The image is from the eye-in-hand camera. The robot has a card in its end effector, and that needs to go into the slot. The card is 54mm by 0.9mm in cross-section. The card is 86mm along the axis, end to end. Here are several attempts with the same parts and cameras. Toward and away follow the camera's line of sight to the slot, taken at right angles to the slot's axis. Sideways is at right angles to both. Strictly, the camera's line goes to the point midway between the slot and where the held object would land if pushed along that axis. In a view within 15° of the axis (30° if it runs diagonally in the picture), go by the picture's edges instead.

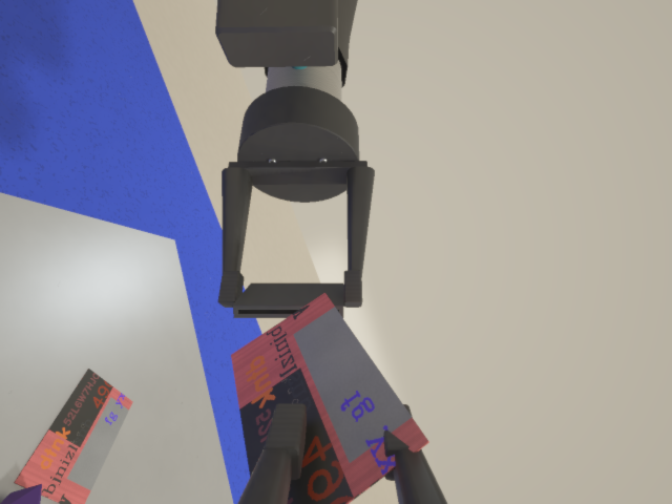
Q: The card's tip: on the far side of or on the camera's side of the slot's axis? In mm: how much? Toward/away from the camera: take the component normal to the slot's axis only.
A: camera's side, 1 mm

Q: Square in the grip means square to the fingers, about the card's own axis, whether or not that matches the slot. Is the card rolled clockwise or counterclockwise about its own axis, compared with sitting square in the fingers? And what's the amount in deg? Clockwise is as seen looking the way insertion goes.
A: counterclockwise, 25.6°

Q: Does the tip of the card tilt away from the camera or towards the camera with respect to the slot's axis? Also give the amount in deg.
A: towards, 1.4°

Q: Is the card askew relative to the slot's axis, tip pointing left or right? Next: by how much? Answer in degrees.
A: left, 25.0°
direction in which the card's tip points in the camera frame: [-0.37, -0.38, 0.85]

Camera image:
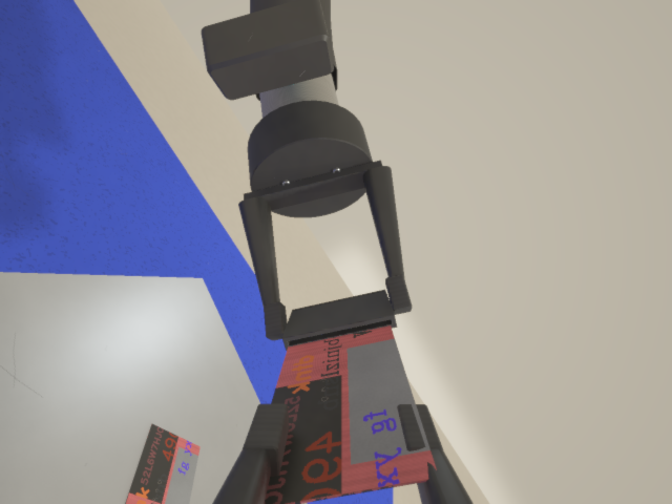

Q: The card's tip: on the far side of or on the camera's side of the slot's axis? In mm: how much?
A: 0 mm

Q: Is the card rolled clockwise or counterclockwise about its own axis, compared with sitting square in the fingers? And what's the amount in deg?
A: counterclockwise, 13.0°

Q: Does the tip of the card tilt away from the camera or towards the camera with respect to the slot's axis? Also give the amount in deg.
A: towards, 0.2°

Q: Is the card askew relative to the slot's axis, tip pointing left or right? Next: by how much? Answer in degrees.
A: 0.0°
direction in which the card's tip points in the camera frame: [0.02, -0.24, 0.97]

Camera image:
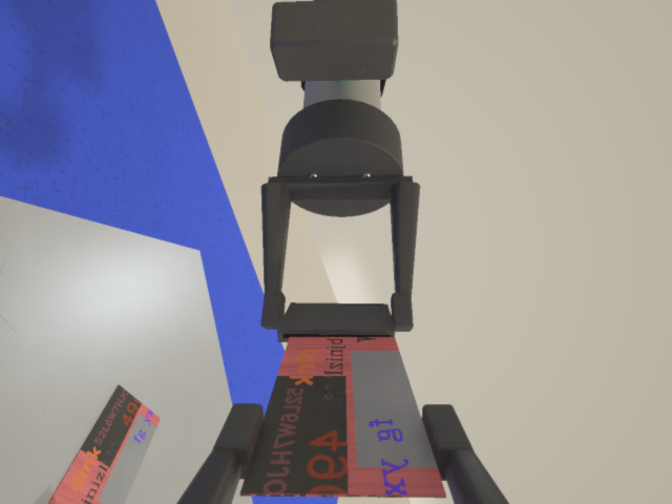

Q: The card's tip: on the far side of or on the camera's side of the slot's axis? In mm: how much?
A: 0 mm

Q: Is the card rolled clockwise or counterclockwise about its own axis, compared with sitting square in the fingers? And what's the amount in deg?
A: 0.0°

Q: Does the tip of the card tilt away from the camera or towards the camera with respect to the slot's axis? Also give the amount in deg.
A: towards, 0.9°

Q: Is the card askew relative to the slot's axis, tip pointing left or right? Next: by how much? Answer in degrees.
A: left, 2.0°
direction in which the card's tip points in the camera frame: [0.02, -0.23, 0.97]

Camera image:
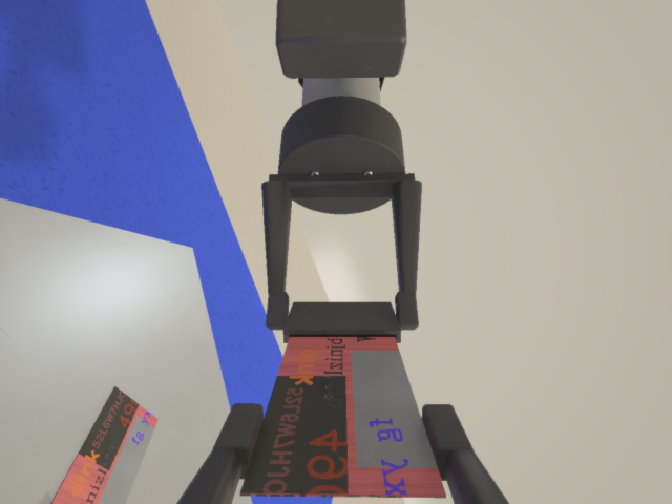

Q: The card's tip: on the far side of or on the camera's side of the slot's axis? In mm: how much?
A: 0 mm

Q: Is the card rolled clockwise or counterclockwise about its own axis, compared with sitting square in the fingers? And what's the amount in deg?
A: 0.0°

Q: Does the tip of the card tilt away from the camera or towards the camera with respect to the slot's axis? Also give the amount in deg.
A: 0.0°

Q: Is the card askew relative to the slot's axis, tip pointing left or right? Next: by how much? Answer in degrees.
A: 0.0°
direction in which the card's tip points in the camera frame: [0.02, -0.23, 0.97]

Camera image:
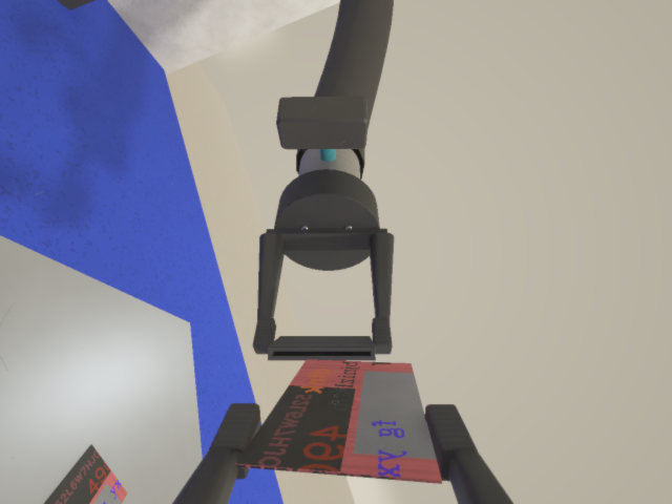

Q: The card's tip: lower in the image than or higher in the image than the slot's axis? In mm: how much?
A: lower, 1 mm

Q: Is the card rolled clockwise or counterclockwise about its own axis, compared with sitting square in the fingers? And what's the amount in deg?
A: counterclockwise, 0.4°

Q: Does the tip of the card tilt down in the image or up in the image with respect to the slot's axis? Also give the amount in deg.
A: up, 6.0°

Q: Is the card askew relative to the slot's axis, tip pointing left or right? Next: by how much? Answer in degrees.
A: right, 6.7°
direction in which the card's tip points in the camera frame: [0.13, -0.01, 0.99]

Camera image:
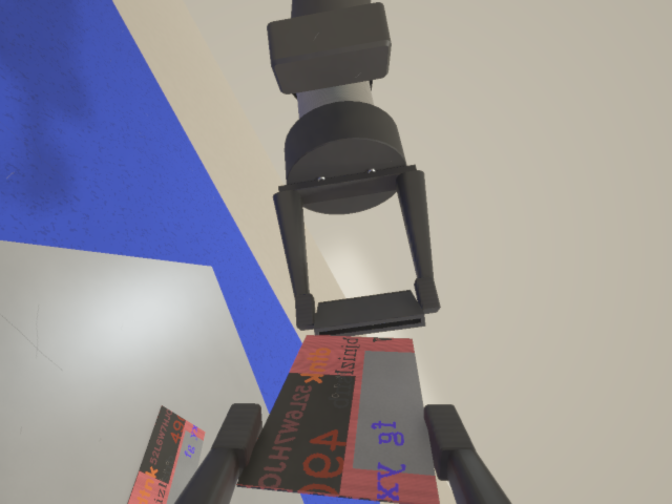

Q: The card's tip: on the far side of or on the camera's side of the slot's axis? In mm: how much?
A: camera's side, 1 mm

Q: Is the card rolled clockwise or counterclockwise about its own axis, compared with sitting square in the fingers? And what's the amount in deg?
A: counterclockwise, 1.7°

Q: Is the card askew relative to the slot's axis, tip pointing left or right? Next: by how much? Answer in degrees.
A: right, 7.1°
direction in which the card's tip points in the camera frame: [0.14, -0.24, 0.96]

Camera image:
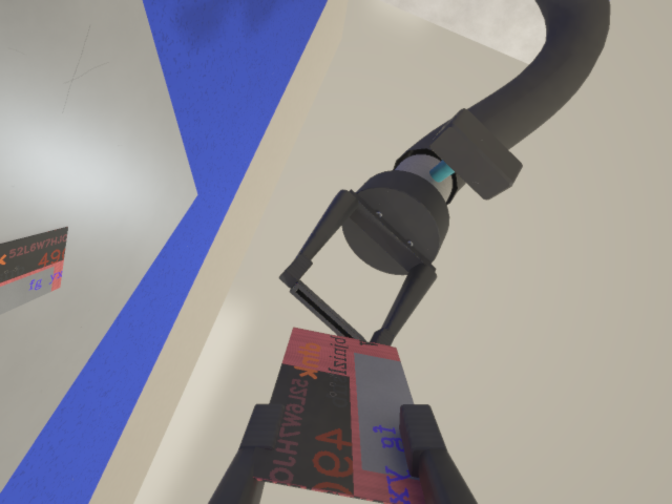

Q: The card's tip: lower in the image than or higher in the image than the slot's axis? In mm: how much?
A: lower, 4 mm

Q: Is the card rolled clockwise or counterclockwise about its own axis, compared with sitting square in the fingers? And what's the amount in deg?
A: clockwise, 12.2°

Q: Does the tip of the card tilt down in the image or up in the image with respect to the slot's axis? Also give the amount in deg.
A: up, 14.5°

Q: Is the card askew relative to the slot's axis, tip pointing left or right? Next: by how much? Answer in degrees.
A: right, 6.8°
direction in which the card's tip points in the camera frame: [0.02, -0.23, 0.97]

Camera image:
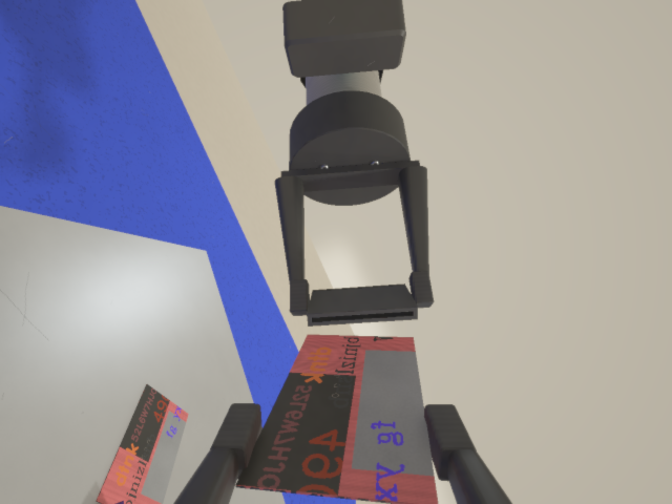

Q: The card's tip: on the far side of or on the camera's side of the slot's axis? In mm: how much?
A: far side, 4 mm

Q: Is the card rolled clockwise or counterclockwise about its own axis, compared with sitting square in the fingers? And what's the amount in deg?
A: counterclockwise, 2.5°

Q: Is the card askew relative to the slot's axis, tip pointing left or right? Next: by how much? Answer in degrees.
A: right, 7.7°
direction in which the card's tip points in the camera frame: [0.15, -0.25, 0.96]
